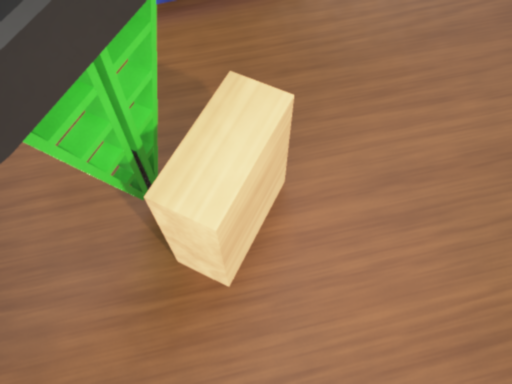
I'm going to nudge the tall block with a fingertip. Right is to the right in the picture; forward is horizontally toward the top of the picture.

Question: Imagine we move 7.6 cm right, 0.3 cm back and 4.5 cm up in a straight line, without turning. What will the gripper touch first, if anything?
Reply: The tall block
